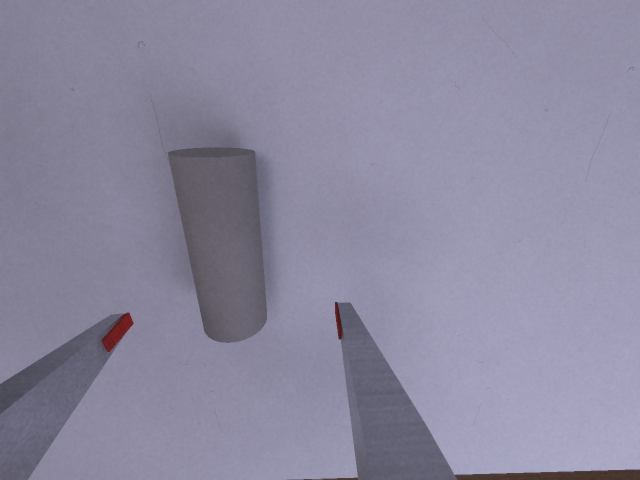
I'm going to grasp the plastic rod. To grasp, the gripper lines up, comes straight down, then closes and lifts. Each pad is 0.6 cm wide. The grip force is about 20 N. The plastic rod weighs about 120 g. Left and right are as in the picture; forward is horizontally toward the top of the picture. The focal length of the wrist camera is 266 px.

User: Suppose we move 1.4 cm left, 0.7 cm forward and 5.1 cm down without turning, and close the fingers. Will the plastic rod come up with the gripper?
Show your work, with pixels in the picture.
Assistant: Open fingertips: (157, 246) and (302, 240)
Their height above the table: 2.3 cm
Way in: clear.
The fingers overlap it by 1.7 cm from their tips.
Width at the pads: 3.9 cm
Once gripped, the pads press on it about 10° from head-on.
Weight: about 120 g
Center of mass: (226, 247), 0.4 cm horizontally from the middle of where it's gripped
The pads can hold that.
Answer: Yes.

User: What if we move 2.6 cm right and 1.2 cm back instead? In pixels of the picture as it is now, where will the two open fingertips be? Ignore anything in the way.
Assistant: (202, 338) and (393, 328)

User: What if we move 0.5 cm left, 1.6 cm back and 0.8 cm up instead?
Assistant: (120, 363) and (324, 352)

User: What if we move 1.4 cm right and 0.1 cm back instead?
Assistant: (167, 318) and (368, 308)

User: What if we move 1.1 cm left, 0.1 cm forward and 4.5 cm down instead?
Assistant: (159, 259) and (307, 253)

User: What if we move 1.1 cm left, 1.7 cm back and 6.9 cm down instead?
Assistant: (184, 266) and (307, 260)

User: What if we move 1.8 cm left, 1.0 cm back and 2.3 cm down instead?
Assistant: (128, 302) and (293, 294)

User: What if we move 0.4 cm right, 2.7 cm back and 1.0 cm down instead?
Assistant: (170, 347) and (340, 338)
